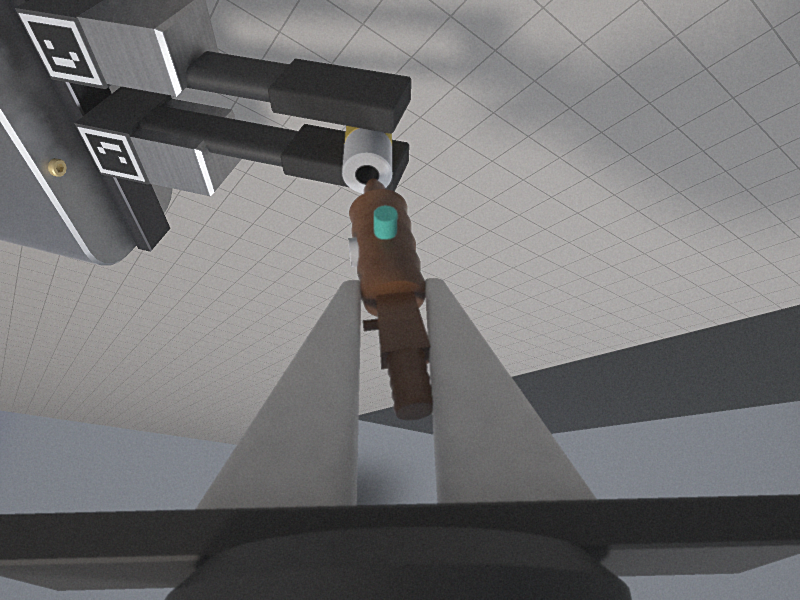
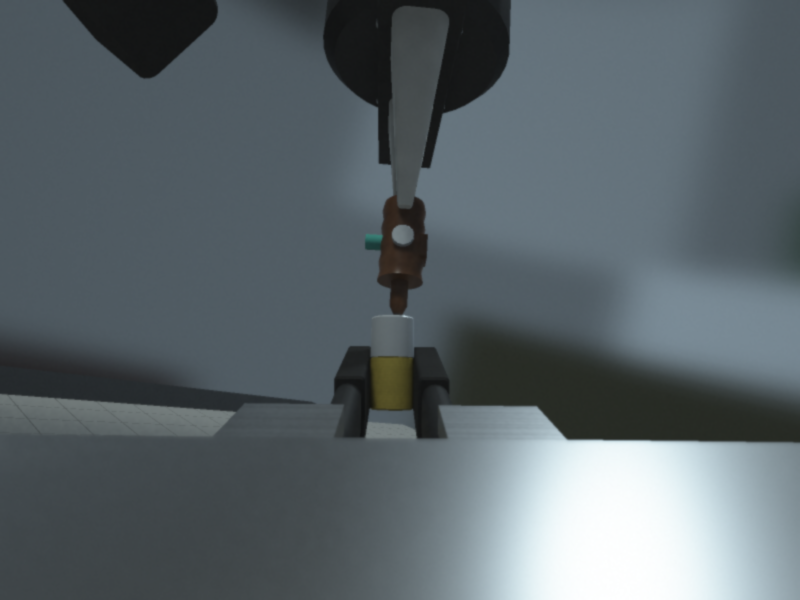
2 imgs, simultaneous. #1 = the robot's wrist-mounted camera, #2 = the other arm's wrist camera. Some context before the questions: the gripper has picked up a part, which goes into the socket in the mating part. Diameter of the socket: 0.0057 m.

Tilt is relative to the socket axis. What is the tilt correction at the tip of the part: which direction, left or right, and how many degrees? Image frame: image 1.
Right, 8°

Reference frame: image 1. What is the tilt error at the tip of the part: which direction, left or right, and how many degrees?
Left, 8°

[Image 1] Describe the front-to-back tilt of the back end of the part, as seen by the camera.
Leaning away from the camera

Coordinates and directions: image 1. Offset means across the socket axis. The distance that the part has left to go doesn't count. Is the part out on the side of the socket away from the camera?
Yes

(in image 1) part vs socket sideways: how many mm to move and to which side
1.4 mm, left

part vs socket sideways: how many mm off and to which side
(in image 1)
1.4 mm, right

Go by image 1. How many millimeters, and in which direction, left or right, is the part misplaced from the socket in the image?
1.4 mm, right
